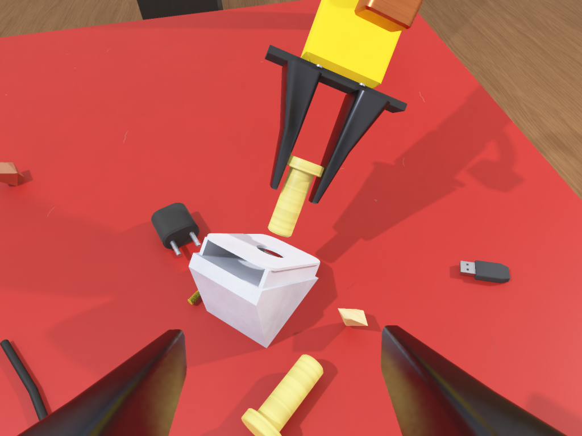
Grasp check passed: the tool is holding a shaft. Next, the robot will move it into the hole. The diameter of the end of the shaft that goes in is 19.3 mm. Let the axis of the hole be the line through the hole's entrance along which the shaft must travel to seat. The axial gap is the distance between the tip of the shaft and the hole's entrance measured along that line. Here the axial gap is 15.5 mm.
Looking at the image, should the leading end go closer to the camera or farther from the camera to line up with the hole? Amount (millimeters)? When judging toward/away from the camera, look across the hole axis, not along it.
Can't tell exactly from this view: somewhere between 7.0 mm closer and 8.0 mm farther. I'd look again from closer, or from another side.

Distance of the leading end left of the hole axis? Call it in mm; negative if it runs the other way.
-0.8

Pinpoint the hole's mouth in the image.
[270, 251]

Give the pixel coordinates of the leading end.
[278, 233]

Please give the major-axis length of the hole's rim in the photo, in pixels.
31 px

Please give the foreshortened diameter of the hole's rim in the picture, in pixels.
7 px

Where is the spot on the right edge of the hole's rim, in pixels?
[285, 256]

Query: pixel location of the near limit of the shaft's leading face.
[278, 234]

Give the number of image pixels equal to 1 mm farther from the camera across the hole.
0.3

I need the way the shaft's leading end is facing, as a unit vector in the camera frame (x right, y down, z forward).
[-0.35, 0.93, 0.13]

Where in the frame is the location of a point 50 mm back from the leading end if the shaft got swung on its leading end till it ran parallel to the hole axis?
[301, 172]

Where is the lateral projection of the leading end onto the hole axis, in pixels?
[277, 233]

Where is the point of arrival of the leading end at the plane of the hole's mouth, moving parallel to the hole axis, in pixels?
[272, 251]

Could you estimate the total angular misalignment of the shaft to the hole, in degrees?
0°
